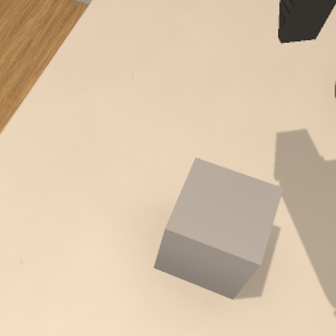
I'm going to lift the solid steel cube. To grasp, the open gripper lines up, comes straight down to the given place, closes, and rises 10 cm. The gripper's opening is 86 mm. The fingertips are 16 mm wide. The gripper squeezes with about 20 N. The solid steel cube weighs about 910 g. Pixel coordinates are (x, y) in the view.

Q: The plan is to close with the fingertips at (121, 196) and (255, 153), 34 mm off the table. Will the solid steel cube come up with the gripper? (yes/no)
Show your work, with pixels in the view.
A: Way in: clear.
The fingers overlap it by 15 mm from their tips.
They meet a corner or a slope.
That's too steep for friction to hold.
Answer: no
